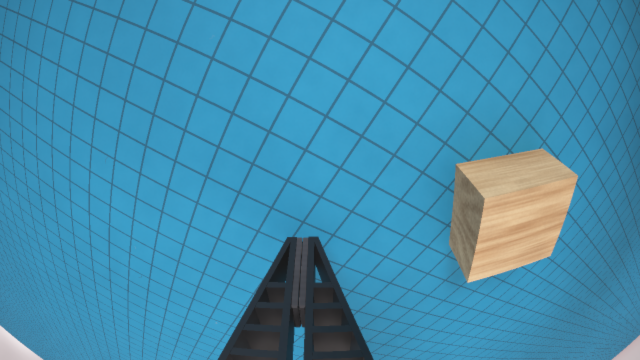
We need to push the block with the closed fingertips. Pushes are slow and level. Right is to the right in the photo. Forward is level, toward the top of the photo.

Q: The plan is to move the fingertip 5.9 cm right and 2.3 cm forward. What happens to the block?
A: It slides, and turns clockwise by about 20° (seen from above).

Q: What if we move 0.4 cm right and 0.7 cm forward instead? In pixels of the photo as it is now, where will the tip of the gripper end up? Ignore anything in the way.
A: (314, 233)
